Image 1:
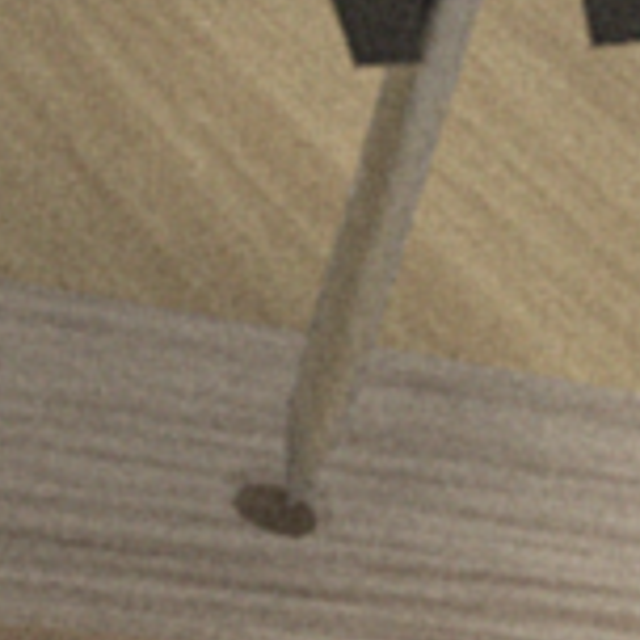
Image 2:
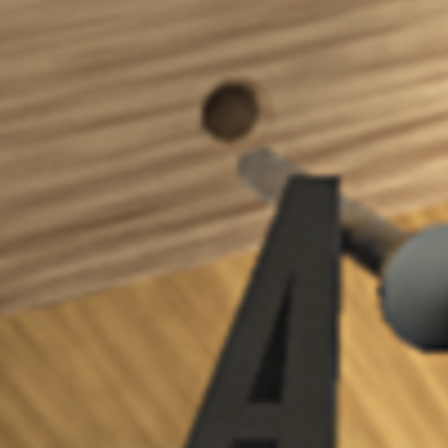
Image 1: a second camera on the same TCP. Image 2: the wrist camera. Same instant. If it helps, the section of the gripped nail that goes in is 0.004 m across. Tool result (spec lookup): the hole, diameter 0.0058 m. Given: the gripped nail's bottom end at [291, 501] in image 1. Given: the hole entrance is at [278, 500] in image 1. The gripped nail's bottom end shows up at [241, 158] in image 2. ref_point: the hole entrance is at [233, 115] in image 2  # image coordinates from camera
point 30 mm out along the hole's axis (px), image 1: [430, 102]
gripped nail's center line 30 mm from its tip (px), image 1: [424, 65]
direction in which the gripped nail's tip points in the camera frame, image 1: [-0.32, 0.80, 0.51]
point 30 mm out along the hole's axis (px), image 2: [351, 205]
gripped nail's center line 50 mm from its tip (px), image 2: [443, 289]
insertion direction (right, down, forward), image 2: [-0.39, -0.16, 0.90]
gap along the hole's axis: 3 mm
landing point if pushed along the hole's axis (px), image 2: [233, 150]
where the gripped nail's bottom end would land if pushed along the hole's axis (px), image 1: [279, 532]
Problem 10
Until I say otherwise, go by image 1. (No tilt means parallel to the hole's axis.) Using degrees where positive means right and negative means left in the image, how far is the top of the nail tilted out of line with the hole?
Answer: -3.6°
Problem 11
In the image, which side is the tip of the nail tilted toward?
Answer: Right
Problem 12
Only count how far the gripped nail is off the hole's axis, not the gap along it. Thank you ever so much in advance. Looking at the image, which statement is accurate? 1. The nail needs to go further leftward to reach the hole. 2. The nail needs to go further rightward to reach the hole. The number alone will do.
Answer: 1
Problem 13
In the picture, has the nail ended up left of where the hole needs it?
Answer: No
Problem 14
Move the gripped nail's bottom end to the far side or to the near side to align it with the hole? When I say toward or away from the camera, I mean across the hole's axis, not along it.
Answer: far side
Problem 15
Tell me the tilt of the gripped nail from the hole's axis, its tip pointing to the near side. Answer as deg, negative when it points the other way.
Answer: 4.3
